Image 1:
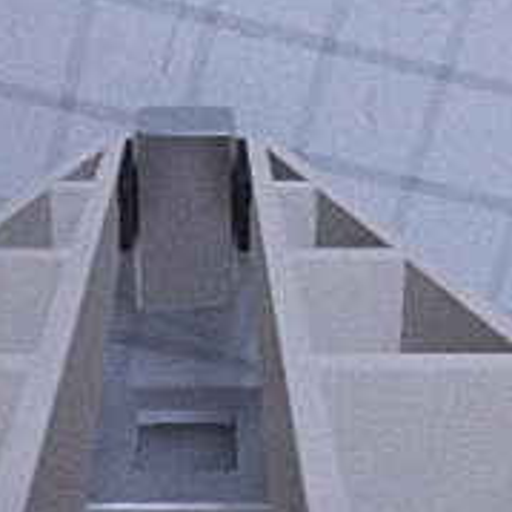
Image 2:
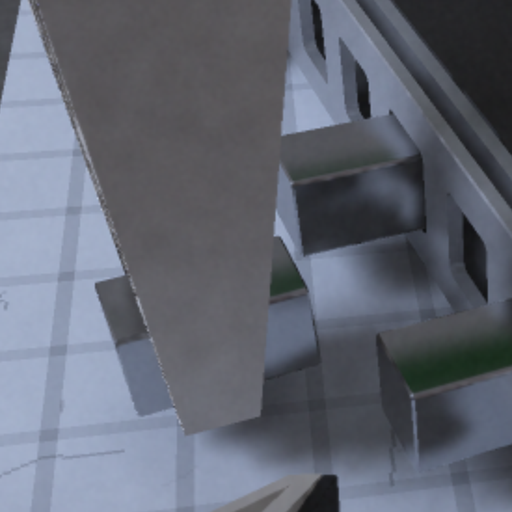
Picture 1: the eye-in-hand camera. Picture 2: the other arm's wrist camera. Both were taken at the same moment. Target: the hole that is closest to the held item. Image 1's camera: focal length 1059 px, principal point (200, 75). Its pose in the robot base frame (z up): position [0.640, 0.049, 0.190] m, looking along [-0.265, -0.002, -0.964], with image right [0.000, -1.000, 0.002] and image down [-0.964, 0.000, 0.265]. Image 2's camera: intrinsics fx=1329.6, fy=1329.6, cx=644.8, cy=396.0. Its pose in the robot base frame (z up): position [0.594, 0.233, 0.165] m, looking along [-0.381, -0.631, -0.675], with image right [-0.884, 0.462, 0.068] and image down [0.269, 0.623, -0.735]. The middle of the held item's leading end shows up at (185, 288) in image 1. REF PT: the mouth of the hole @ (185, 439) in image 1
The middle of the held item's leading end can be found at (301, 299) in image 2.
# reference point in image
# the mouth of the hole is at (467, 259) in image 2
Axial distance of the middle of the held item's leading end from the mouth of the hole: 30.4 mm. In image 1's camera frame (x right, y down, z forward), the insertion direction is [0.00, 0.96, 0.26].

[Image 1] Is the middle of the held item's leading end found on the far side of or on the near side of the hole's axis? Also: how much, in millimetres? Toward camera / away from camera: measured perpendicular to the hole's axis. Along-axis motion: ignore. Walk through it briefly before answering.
Image 1: tip at (185, 288), hole at (185, 439)
Image 2: tip at (301, 299), hole at (467, 259)
Let g be the gap along the axis, d the offset away from image 1's camera, and s the offset to the right in image 1
s ≈ 0.2 mm
In image 1 it looks 25.2 mm out along the axis: 0.83 g + 0.56 d = 25.2
In image 2 it looks -0.1 mm across the axis (down is positive): 0.79 d - 0.62 s = -0.1
Solving: g = 30.3 mm, d = 0.0 mm
=> 0.0 mm
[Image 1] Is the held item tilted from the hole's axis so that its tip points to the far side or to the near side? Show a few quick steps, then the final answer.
If it were straight, the held item would be seen about 63° from end-on
It's seen about 65° from end-on
Its back end leans 65 - 63 = 2° to the far side, so its tip points to the near side
=> near side
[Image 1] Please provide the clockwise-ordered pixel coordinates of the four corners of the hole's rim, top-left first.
(136, 410), (234, 410), (238, 471), (130, 471)
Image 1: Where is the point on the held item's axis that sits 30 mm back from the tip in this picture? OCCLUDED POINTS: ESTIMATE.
(185, 124)
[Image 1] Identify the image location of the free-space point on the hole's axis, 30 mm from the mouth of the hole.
(184, 290)
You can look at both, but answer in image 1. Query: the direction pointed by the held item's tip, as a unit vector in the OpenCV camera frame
[0.00, 0.97, 0.23]
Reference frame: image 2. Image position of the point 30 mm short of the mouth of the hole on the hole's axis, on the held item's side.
(304, 299)
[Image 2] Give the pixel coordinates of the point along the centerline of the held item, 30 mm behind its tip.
(122, 349)
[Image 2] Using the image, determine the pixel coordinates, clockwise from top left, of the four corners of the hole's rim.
(446, 188), (486, 246), (488, 330), (449, 272)
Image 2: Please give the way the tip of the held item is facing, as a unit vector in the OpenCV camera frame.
[0.89, -0.30, 0.36]
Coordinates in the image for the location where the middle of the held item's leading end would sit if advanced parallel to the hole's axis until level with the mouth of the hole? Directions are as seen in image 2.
(466, 259)
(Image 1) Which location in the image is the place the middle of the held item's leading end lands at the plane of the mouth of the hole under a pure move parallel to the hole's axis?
(186, 439)
